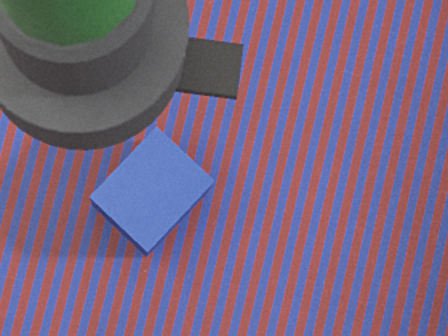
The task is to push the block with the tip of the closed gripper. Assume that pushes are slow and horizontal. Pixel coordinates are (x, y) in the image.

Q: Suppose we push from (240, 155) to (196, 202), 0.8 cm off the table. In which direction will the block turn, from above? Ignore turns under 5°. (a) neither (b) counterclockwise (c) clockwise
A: c
